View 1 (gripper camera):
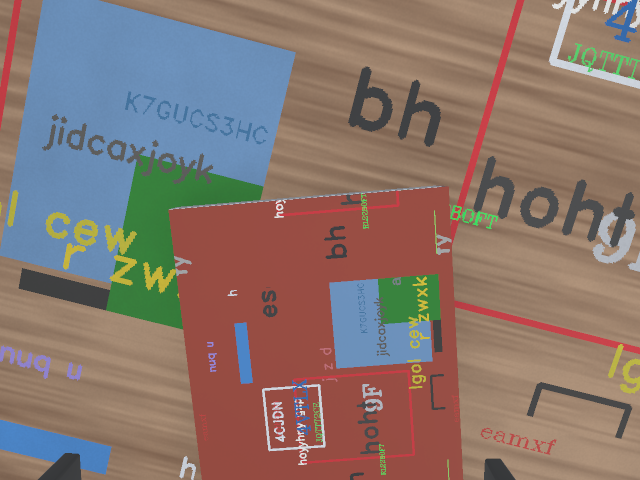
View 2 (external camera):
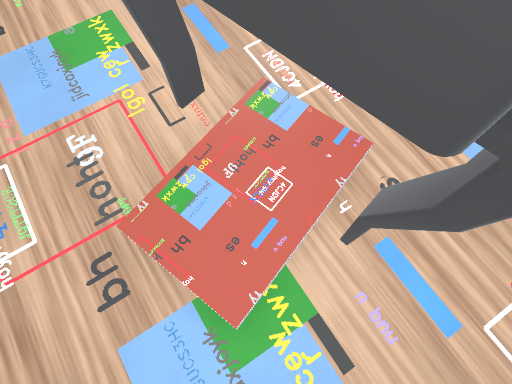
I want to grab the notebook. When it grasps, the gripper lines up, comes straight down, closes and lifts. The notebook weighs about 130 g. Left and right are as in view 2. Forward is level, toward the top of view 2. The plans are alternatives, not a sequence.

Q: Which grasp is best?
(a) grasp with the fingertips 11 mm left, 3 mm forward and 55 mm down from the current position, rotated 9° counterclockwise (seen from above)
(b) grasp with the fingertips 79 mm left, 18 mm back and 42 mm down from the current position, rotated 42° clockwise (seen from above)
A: (a)
